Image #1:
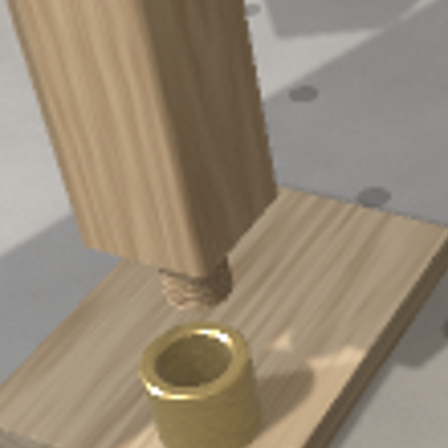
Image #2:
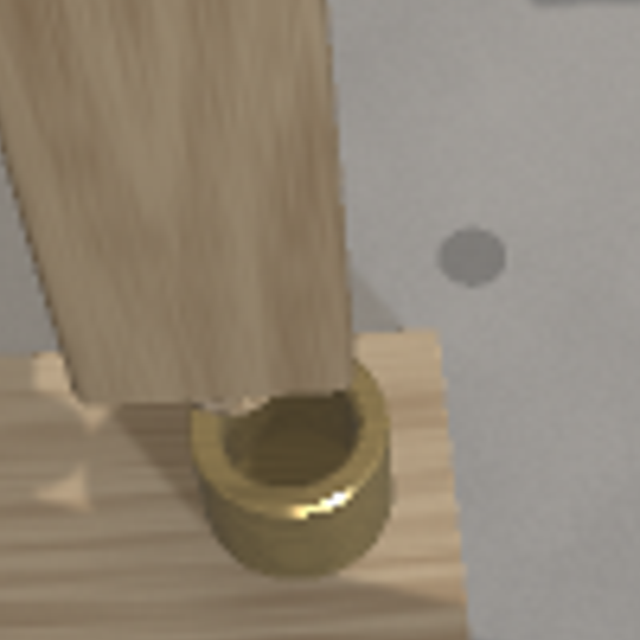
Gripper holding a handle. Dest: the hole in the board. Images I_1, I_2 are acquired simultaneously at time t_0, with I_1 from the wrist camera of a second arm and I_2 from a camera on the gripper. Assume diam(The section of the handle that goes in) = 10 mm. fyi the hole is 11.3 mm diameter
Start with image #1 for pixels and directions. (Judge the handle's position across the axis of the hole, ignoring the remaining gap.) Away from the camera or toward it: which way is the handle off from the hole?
away

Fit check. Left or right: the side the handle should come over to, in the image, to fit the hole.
Left
